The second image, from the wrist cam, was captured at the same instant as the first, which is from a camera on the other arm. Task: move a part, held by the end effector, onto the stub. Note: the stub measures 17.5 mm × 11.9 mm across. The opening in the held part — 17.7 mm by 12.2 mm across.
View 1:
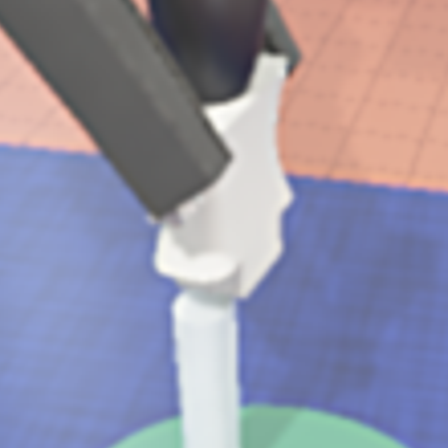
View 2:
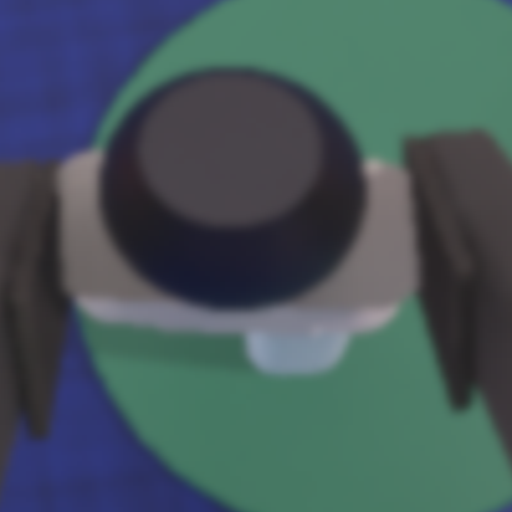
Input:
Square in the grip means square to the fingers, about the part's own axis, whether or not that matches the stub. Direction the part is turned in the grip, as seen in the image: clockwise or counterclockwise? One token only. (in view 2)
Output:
clockwise

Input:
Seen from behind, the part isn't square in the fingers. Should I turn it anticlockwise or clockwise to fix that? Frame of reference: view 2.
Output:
anticlockwise

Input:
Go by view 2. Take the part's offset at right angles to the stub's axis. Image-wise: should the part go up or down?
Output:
Down

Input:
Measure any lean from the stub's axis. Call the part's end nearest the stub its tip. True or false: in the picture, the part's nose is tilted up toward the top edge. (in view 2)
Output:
True

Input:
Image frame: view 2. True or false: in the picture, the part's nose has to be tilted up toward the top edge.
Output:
False

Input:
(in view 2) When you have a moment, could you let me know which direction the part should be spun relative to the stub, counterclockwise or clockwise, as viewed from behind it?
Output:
Counterclockwise

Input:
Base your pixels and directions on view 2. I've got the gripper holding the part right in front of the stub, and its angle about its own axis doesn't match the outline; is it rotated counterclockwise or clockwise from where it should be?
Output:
It's rotated 6° clockwise from where it should be.

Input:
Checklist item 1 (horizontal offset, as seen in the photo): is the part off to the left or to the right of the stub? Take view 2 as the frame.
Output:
Left

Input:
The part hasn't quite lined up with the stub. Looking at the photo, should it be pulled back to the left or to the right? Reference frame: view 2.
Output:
It should be pulled back to the right.

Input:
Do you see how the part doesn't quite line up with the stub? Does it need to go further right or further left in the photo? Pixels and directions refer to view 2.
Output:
It needs to go further right.
